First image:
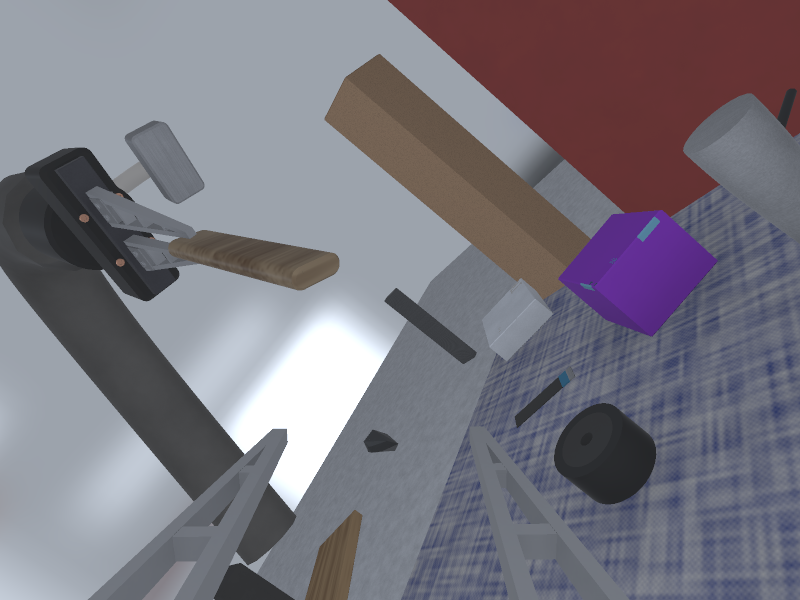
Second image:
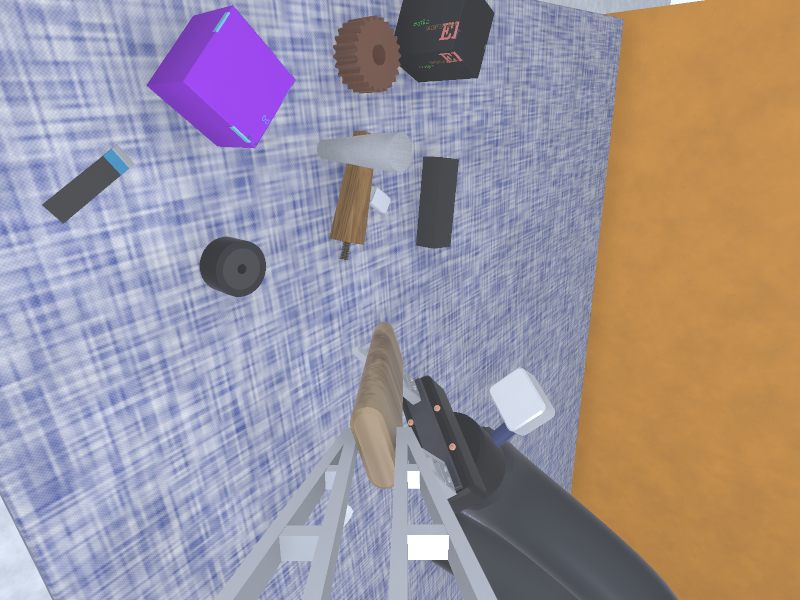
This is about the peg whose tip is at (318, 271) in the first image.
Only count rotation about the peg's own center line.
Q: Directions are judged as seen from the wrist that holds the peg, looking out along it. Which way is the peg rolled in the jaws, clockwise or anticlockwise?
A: Anticlockwise
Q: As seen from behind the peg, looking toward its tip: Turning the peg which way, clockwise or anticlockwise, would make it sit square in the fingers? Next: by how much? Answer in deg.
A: 16° clockwise
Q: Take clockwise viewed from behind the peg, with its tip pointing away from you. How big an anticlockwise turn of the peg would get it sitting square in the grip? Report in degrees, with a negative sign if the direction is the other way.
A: -16
